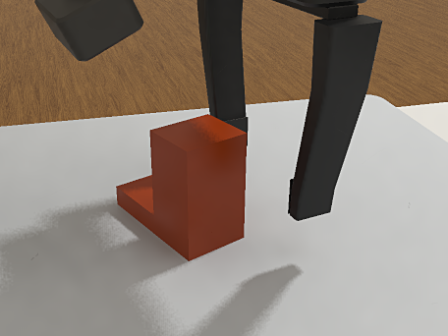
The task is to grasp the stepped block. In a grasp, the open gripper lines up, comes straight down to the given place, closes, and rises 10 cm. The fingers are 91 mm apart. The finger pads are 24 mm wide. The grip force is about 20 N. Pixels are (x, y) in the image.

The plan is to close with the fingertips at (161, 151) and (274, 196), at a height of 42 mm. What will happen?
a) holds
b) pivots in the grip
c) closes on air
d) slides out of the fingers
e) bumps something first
a
